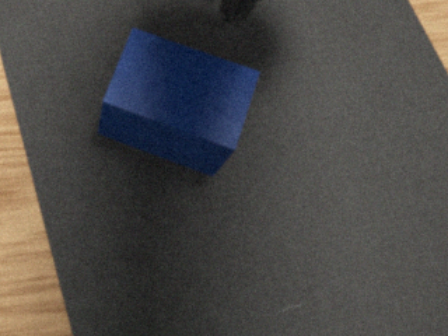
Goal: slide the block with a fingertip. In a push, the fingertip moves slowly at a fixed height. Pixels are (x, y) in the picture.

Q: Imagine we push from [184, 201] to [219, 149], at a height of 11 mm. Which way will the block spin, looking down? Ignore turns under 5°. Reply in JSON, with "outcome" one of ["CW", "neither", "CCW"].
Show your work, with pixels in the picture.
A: In the picture, it goes mostly up.
The center of mass is at [174, 104]. Projected to the push's height, it's at [170, 113].
The push's line passes right of the center of mass.
Pushing up, right of the center of mass, turns it counterclockwise.
Answer: {"outcome": "CCW"}
